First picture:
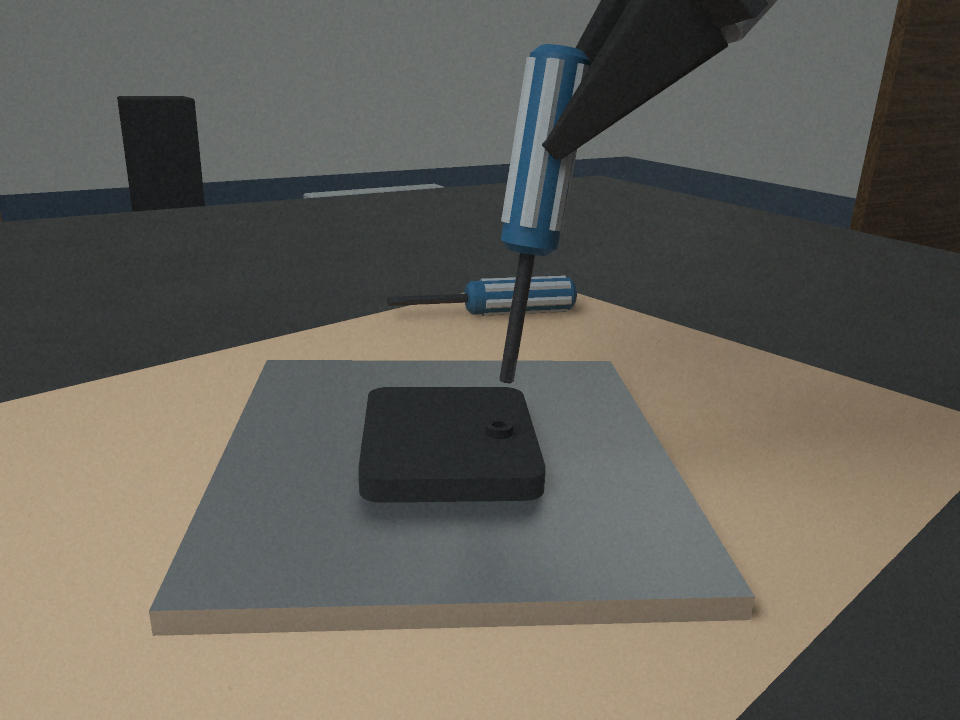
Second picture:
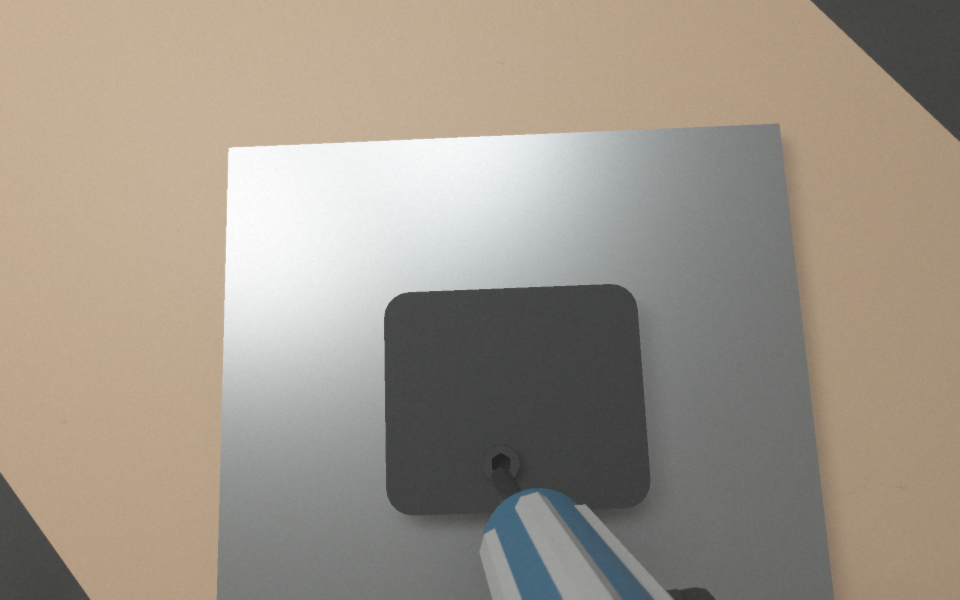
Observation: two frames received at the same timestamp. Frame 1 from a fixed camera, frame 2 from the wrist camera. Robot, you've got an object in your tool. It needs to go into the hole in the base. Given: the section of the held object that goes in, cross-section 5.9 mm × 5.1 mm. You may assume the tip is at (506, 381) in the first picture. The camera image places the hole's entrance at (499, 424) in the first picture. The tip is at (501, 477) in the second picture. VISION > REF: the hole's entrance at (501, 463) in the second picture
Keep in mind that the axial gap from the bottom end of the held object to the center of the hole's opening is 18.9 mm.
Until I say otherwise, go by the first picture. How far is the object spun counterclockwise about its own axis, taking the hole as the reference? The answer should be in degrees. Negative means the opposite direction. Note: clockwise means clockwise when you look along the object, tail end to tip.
5
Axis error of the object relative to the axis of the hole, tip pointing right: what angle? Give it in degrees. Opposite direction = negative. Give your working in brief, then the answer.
Tip at (506, 381)
50 mm back along its center line: (527, 255)
If it were straight, that would be at (512, 257)
The difference has a component of 14.8 px right
At about 2.68 px/mm, that's 14.8 / 2.68 = 5.5 mm
Its tail end leans asin(5.5 / 50) = 6° that way, so its tip points left
Answer: -6
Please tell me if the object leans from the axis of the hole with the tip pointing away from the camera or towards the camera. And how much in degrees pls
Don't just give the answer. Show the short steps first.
If it were straight, the object would be seen about 67° from end-on
It's seen about 75° from end-on
Its tail end leans 75 - 67 = 8° away from the camera, so its tip points towards the camera
Answer: Towards, 8°
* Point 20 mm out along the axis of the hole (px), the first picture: (501, 378)
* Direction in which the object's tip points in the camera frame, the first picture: [-0.15, 0.96, 0.24]
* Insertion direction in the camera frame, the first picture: [-0.03, 0.93, 0.37]
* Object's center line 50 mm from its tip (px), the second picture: (533, 537)
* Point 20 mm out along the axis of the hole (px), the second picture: (501, 470)
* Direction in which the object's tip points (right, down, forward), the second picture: [-0.10, 0.04, 0.99]
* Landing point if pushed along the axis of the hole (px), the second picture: (500, 470)
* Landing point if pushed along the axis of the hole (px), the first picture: (504, 424)
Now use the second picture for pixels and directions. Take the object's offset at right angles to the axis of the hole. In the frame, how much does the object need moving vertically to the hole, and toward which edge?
1.9 mm, toward the top edge
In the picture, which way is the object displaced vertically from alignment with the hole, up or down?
Down
